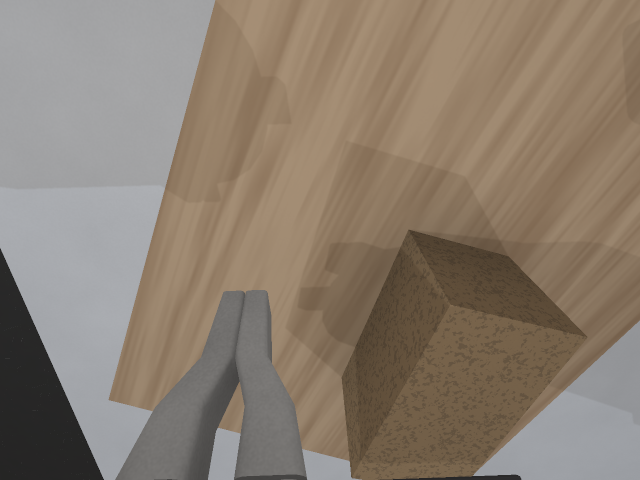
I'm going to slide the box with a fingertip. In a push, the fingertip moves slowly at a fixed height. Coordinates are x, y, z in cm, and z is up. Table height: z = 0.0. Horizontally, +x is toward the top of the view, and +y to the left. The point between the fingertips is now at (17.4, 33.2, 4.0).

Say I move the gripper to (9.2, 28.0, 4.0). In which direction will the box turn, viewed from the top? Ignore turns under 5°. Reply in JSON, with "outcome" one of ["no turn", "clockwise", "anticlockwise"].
{"outcome": "anticlockwise"}

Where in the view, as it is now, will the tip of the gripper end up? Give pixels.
(383, 453)
